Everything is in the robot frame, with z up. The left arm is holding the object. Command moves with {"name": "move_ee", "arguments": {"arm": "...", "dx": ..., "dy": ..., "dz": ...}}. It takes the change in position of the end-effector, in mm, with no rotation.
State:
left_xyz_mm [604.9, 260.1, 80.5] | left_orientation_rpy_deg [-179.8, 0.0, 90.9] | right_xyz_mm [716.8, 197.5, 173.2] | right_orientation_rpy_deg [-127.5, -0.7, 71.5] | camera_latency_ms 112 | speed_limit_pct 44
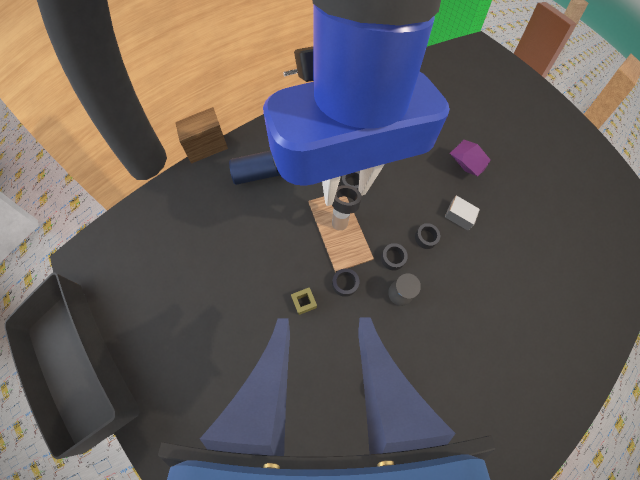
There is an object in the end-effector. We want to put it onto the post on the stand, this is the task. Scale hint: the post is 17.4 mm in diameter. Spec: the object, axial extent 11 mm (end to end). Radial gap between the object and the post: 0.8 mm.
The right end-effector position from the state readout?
[716.8, 197.5, 173.2]

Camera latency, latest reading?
112 ms
